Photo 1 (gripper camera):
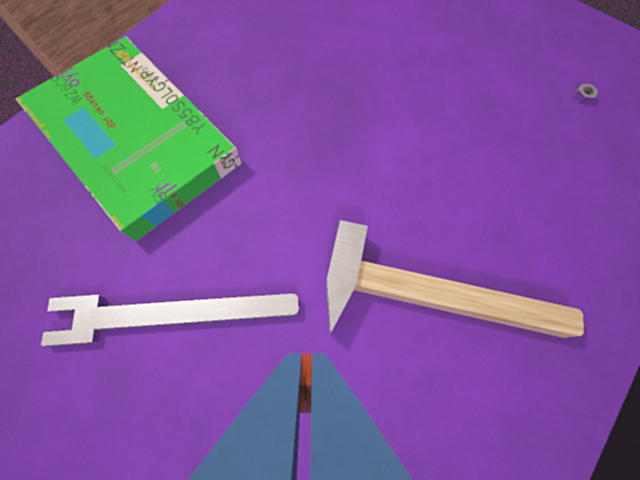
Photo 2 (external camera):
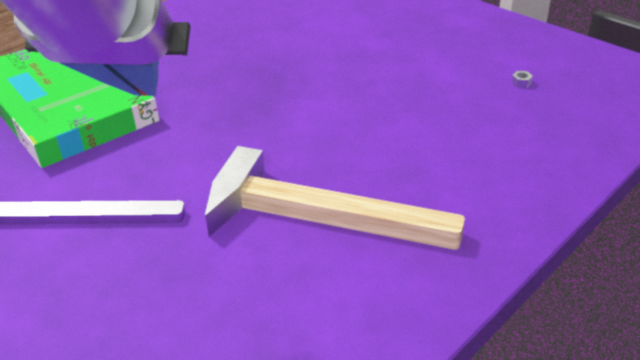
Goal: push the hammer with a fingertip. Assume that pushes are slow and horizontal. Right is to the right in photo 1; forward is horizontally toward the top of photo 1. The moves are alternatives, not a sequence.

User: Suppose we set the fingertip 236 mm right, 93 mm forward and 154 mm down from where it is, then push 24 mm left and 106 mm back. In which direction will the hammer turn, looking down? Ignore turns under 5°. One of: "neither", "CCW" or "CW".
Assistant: CW

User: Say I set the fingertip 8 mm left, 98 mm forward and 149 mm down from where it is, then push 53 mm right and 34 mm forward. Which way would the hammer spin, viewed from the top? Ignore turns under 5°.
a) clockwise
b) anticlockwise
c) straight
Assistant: a

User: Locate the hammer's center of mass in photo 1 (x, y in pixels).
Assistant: [357, 271]

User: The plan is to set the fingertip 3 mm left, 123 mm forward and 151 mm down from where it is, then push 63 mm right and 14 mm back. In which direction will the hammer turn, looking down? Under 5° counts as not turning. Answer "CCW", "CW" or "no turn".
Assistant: CW

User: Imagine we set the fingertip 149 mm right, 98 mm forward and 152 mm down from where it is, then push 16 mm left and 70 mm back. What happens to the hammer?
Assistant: It slides, and turns clockwise by about 30° (seen from above).

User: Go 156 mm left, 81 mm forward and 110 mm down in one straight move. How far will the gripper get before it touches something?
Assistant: All the way

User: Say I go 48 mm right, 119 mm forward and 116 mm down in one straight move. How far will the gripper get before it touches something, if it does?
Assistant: All the way
